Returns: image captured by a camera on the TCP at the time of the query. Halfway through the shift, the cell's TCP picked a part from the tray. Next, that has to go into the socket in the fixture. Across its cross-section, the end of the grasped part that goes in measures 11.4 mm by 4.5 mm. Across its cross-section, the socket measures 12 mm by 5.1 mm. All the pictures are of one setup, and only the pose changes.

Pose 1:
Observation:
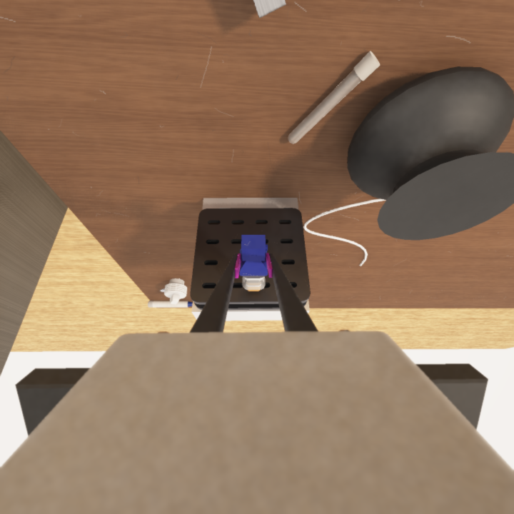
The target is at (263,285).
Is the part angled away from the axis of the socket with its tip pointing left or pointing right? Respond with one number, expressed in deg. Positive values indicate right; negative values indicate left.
0.0
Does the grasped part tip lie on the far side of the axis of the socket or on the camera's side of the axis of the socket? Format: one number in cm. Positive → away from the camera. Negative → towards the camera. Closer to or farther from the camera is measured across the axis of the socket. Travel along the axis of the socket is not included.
-0.48
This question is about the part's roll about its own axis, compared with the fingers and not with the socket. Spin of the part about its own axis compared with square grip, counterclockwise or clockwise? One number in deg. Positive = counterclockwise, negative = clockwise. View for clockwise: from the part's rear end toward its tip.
0.0
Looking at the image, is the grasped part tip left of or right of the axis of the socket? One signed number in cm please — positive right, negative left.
-0.77
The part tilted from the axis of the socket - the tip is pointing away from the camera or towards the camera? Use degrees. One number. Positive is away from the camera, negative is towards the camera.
0.0
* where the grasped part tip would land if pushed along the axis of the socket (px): (253,290)
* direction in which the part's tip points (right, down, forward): [-0.01, 0.48, 0.88]

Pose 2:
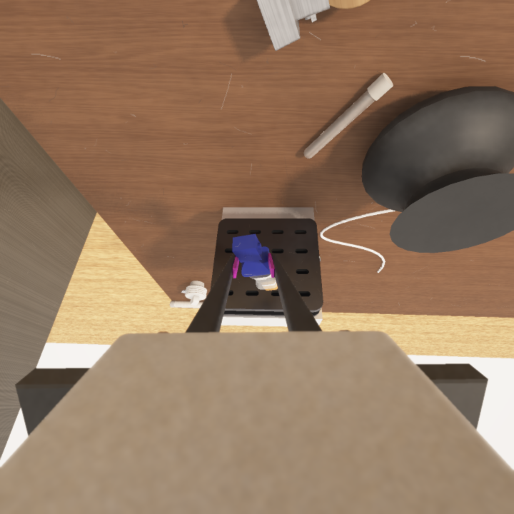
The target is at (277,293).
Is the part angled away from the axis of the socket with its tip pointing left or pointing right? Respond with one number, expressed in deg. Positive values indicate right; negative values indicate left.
12.7
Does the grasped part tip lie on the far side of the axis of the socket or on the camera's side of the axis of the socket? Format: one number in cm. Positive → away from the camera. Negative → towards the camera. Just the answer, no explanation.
-0.25
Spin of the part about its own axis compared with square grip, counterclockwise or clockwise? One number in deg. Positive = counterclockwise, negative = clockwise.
0.0
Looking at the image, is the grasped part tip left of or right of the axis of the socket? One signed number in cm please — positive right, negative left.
-0.54
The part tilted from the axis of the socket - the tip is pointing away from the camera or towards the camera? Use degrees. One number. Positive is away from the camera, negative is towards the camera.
0.9
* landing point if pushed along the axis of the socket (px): (271,295)
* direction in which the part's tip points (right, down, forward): [0.27, 0.46, 0.85]

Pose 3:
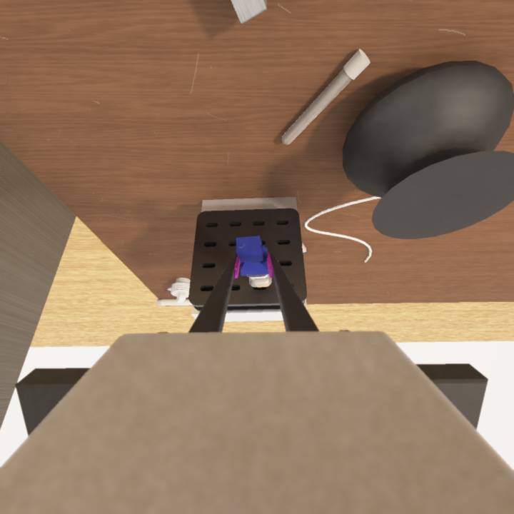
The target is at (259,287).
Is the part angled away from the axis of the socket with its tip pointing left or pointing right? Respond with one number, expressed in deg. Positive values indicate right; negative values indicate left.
5.6
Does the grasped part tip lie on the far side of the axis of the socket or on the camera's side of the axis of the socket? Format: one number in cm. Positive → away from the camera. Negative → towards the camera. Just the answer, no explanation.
-0.05
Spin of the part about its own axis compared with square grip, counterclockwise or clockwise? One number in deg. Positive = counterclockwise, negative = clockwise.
0.3
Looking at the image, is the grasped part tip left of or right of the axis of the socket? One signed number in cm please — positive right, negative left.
0.23
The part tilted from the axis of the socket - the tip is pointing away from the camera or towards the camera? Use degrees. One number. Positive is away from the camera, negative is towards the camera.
2.2
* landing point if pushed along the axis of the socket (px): (262,287)
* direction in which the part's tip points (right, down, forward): [0.13, 0.42, 0.90]
